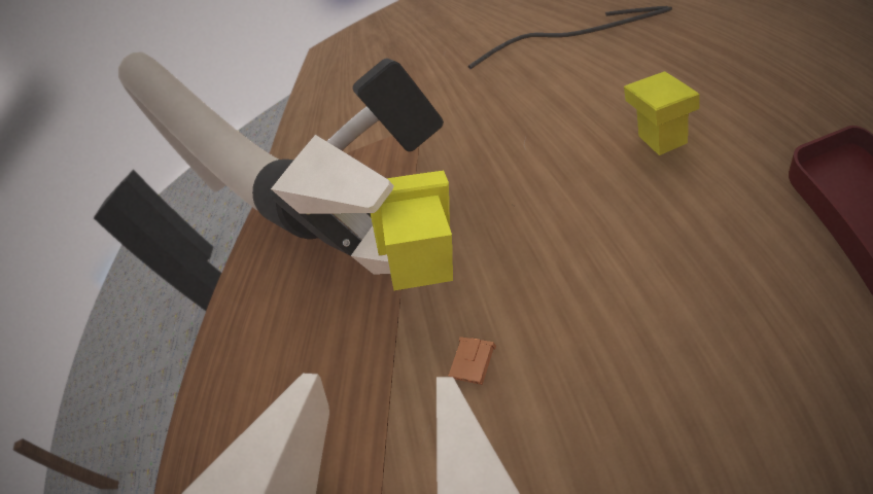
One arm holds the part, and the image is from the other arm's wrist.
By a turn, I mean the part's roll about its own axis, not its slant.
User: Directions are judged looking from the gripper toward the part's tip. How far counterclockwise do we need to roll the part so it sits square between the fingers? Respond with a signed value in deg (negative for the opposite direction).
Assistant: -31
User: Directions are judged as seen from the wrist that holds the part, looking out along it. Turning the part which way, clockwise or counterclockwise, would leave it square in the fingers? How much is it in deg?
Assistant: 31° clockwise
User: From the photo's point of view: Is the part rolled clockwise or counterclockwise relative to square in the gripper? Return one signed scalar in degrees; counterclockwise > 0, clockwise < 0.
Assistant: -31
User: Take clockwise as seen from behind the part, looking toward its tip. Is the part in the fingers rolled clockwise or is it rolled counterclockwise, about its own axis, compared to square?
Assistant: counterclockwise
